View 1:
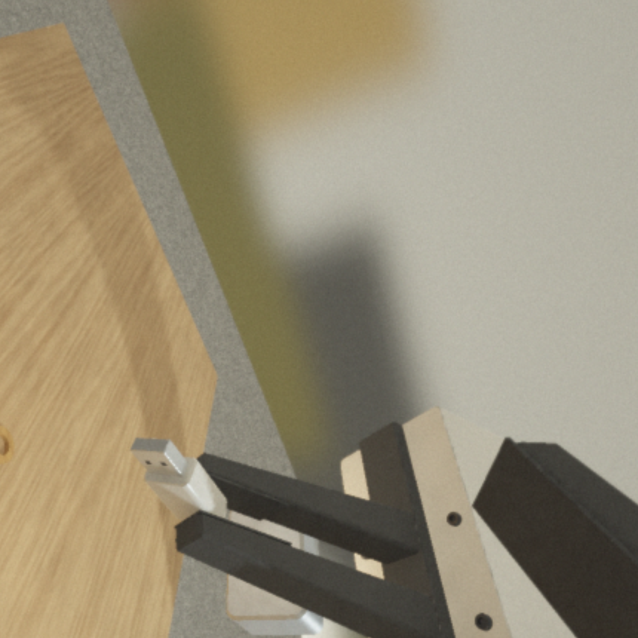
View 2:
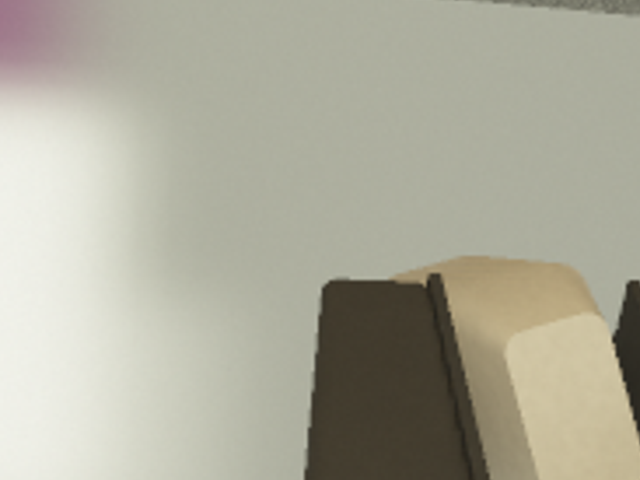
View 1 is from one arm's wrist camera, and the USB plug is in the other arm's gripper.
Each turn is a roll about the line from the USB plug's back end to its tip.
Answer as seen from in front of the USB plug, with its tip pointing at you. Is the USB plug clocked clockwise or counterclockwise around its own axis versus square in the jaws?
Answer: Clockwise
